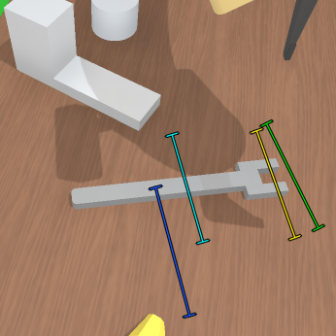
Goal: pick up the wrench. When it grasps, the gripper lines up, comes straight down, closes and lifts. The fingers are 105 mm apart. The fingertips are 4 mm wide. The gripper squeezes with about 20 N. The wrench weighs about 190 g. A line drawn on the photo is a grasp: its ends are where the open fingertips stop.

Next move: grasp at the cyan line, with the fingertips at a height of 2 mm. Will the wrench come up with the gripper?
Yes
